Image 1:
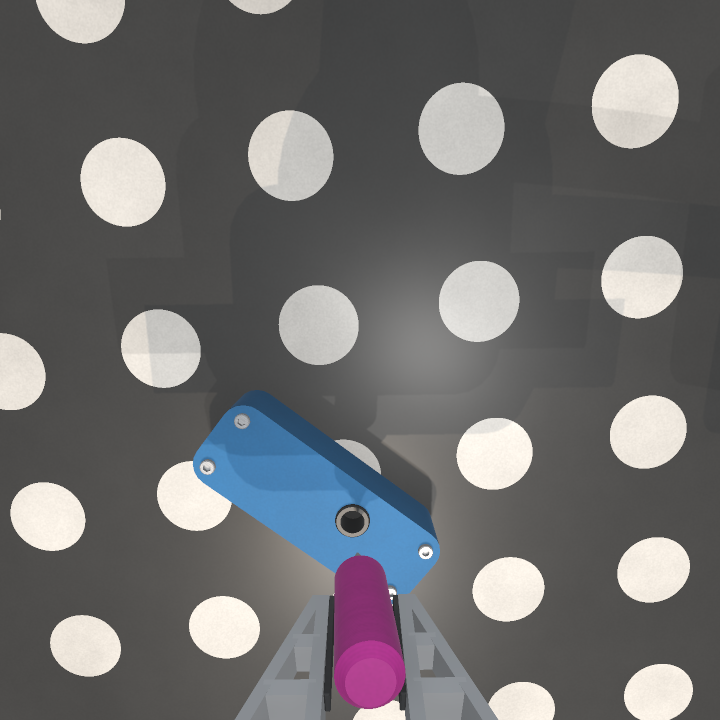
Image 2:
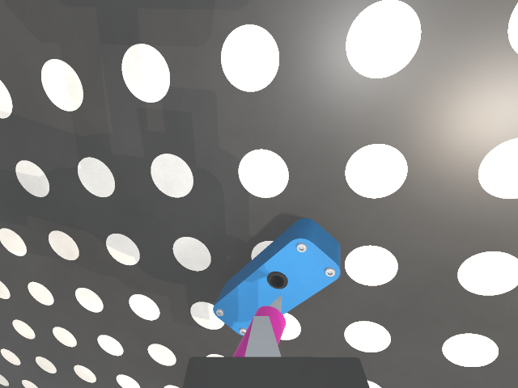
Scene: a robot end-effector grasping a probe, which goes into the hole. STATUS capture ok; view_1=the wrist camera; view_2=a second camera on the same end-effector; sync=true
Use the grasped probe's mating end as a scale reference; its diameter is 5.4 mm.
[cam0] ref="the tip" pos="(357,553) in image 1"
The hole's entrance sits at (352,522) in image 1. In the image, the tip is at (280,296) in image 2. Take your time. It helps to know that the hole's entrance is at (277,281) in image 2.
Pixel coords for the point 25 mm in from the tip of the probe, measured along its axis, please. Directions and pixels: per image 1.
(362,603)

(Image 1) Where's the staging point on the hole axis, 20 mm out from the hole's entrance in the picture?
(351,560)

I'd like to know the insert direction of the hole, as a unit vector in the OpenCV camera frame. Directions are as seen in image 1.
[0.00, -0.18, 0.98]

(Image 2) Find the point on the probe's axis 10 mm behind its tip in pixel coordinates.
(274,310)

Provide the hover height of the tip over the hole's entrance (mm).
10.8

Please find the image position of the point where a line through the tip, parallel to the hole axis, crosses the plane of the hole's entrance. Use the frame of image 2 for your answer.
(284,280)

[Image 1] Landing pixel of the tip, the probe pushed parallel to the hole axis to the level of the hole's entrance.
(357,533)

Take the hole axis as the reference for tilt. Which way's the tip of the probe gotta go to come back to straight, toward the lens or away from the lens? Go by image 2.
Toward

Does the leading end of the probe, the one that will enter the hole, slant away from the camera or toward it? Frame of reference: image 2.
away

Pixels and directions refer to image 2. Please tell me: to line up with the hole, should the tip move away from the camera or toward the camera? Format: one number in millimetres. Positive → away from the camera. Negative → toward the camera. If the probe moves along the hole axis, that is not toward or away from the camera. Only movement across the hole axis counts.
2.2

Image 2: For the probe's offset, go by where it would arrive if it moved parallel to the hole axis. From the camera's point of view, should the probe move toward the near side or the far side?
Toward the far side.

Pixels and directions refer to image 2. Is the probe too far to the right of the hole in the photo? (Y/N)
Y

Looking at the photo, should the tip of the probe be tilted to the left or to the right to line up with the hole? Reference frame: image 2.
To the left.

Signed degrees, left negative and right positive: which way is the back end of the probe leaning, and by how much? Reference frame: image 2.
-7°
